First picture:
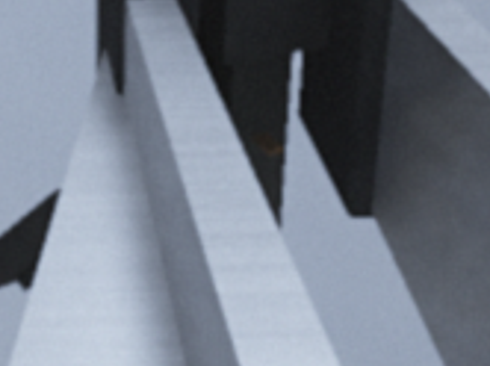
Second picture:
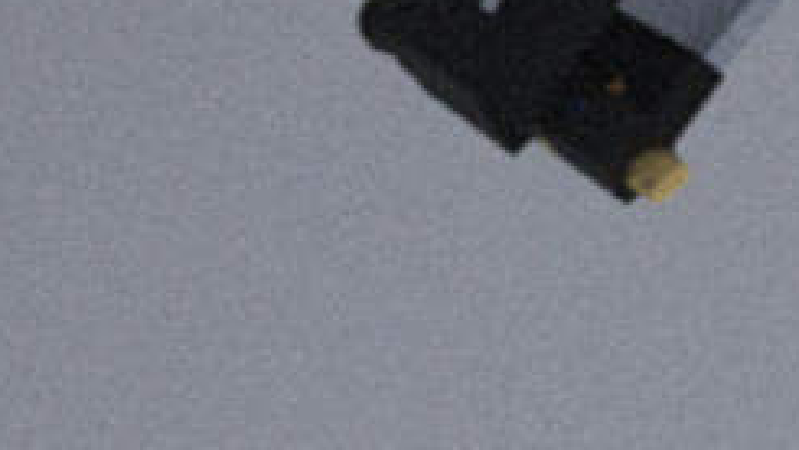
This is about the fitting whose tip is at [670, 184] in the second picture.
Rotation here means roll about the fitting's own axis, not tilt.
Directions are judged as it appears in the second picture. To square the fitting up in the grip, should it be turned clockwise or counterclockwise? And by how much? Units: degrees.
Counterclockwise, 18°
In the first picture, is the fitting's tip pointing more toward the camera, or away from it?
Away
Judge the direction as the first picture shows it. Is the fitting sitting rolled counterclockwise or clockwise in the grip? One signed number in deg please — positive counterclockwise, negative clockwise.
18
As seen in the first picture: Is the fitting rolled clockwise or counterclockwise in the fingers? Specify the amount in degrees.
Counterclockwise, 18°
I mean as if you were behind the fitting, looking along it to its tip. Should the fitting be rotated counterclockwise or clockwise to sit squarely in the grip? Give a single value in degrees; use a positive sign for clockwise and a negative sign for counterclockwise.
18
